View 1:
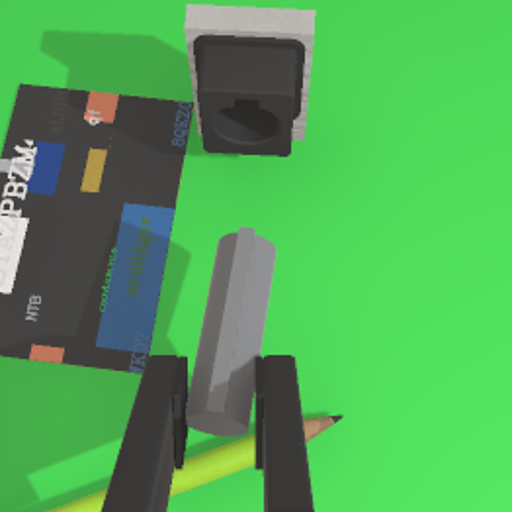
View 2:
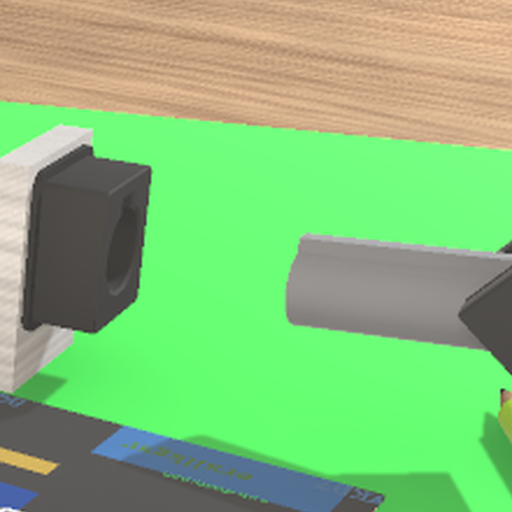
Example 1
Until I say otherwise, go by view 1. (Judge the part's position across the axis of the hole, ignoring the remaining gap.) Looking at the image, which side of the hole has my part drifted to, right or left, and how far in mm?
Right, 2.6 mm

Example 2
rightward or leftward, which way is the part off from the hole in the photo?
rightward

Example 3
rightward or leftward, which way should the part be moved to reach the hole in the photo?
leftward

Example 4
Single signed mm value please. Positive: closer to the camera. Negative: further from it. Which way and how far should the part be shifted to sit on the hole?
1.5

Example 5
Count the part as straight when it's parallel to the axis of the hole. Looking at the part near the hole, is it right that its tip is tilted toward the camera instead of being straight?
No

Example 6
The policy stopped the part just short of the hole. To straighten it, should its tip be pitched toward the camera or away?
Its tip should be pitched toward the camera.

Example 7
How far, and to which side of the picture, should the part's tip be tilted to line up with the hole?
5° to the left

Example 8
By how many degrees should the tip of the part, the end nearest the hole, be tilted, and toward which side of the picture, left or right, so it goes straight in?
5° to the left
